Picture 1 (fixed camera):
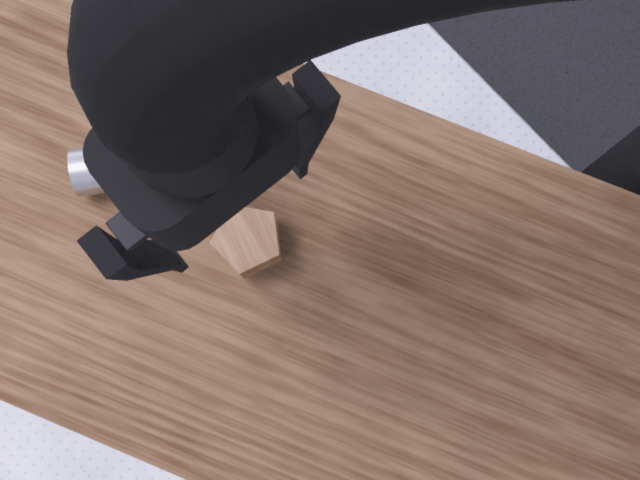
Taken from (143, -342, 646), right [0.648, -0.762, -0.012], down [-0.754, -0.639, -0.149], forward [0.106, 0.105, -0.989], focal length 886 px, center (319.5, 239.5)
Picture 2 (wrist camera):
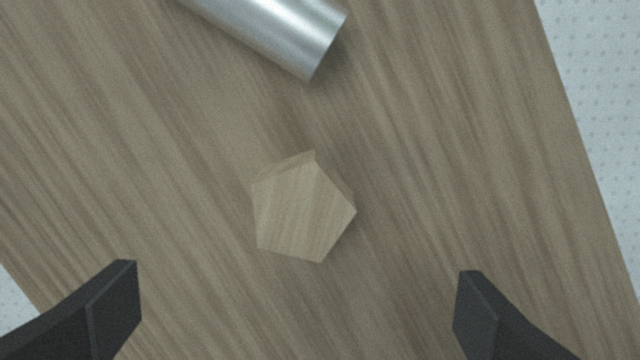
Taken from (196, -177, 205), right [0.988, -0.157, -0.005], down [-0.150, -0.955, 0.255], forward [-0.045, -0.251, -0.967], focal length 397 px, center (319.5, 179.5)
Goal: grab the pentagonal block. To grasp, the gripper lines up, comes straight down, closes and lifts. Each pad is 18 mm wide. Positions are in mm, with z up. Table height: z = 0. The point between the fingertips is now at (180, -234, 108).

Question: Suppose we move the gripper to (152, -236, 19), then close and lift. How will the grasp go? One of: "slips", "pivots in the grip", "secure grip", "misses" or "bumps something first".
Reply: bumps something first

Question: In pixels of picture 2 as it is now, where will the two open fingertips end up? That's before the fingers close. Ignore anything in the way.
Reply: (165, 208) and (341, 214)

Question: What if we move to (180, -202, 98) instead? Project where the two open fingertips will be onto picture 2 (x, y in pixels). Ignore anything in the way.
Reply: (124, 172) and (436, 182)

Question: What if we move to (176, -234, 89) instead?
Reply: (153, 261) and (423, 269)

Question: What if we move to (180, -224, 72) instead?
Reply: (177, 215) and (420, 222)

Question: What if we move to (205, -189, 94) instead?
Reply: (203, 109) and (516, 119)
